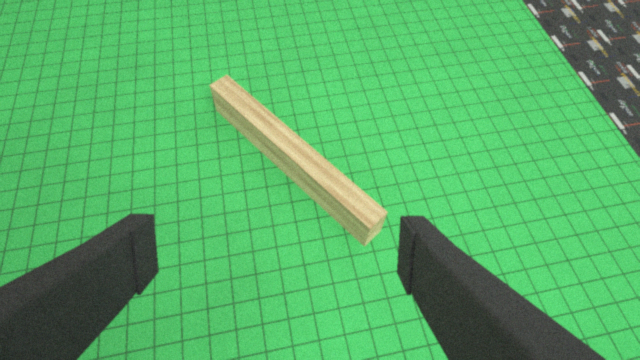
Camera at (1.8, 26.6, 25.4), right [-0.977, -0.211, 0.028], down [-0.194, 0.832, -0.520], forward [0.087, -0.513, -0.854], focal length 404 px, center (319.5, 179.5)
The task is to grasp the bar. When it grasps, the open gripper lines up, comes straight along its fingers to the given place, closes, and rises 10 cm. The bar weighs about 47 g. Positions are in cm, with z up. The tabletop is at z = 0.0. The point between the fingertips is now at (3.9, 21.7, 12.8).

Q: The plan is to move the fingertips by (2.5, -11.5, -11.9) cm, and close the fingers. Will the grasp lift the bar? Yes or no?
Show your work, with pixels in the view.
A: Open fingertips: (241, 155) and (350, 156)
Their height above the table: 1.0 cm
Way in: clear.
The fingers overlap it by 3.7 cm from their tips.
Width at the pads: 5.6 cm
Once gripped, the pads press on it head-on.
Weight: about 47 g
Center of mass: (290, 154)
The pads can hold that.
Answer: Yes

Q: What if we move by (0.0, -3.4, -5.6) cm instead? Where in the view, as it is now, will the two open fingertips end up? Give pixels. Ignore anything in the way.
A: (222, 223) and (384, 224)

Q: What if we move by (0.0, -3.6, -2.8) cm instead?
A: (211, 193) and (394, 195)

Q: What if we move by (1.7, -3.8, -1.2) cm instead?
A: (165, 160) and (362, 162)

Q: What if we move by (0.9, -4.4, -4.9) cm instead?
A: (209, 196) and (371, 197)
